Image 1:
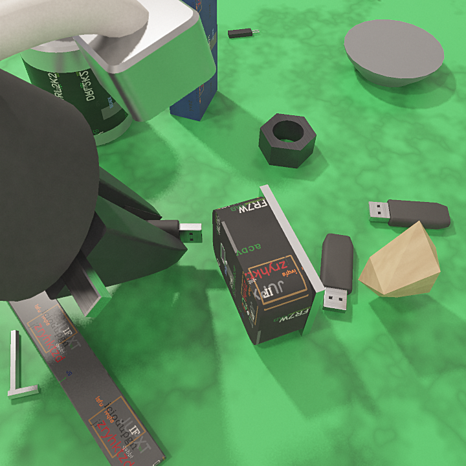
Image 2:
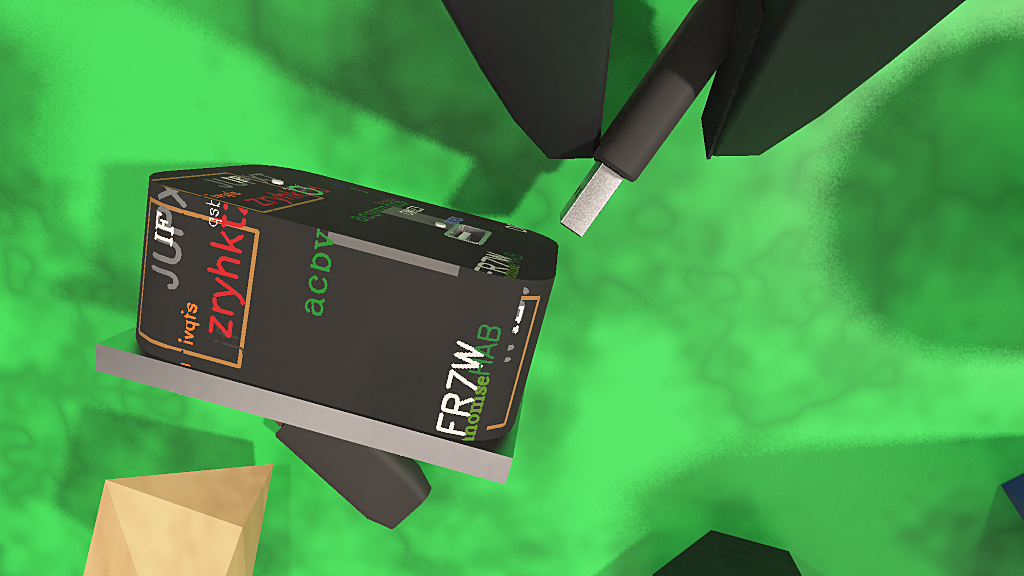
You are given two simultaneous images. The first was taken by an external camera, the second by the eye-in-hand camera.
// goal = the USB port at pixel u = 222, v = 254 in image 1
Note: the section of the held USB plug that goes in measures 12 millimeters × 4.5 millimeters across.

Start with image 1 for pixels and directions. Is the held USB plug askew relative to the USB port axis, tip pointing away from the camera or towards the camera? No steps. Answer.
towards
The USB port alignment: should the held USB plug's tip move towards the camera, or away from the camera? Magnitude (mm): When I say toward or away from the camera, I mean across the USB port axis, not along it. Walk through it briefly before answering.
Image 1: tip at [202, 233], USB port at [222, 254]
Image 2: tip at [569, 225], USB port at [469, 233]
Let g be the gap along the axis, d the offset away from image 1's camera, and s the offset downward in image 1
s ≈ -13.9 mm
In image 1 it looks 7.4 mm out along the axis: 0.98 g + 0.19 d + 0.01 s = 7.4
In image 2 it looks 16.8 mm across the axis (right is positive): 0.64 d - 0.77 s = 16.8
Solving: g = 5.8 mm, d = 9.5 mm
Final answer: towards, 9.5 mm
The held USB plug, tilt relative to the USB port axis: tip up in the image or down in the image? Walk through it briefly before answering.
Tip at [202, 233]
10 mm back along its center line: [183, 233]
If it were straight, that would be at [184, 238]
The difference has a component of 5.2 px up in the image
At about 1.87 px/mm, that's 5.2 / 1.87 = 2.8 mm
Its rear end leans asin(2.8 / 10) = 16° that way, so its tip points down in the image
Final answer: down
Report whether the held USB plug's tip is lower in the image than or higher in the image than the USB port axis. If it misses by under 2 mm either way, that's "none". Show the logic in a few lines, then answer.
Tip at [202, 233], USB port at [222, 254]
Gap along the axis ≈ 5.8 mm
Pushed straight in, it lands at [212, 230]
Its miss has a component of 26.1 px up in the image
Scale that way ≈ 1.88 px/mm
Offset = 26.1 / 1.88 = 13.9 mm
Final answer: higher
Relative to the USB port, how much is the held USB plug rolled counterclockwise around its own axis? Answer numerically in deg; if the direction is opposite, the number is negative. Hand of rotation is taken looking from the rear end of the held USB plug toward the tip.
1
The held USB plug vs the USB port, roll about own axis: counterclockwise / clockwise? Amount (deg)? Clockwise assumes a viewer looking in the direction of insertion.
counterclockwise, 1°
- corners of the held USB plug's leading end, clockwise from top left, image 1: [201, 223], [202, 236], [202, 243], [201, 229]
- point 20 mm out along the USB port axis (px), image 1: [186, 265]
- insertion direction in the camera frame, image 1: [0.93, -0.28, 0.22]
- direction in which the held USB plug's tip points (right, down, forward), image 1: [1.00, -0.01, 0.01]
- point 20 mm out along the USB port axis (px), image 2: [495, 120]
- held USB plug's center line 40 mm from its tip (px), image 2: [715, 20]
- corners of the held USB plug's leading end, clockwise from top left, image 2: [558, 214], [578, 228], [581, 238], [559, 223]
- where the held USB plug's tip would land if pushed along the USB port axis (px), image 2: [560, 257]
